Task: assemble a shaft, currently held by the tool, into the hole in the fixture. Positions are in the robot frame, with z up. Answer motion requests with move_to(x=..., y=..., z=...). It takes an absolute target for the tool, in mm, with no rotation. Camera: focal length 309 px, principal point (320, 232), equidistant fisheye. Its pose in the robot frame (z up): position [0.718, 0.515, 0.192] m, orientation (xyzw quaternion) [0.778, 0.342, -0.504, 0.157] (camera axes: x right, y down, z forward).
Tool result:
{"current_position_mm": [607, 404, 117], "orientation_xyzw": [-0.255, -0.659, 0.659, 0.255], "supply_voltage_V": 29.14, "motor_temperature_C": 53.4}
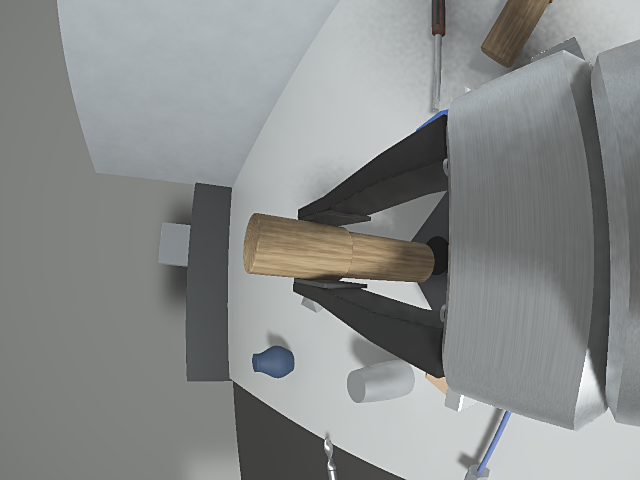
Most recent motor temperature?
53.4 C

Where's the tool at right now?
[607, 404, 117]

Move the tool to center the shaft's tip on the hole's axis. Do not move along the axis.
move_to(x=607, y=412, z=117)
